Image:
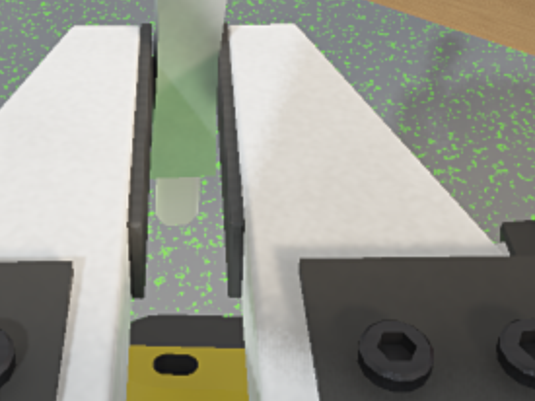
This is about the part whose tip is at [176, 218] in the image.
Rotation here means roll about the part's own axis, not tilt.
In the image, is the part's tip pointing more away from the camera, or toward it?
away
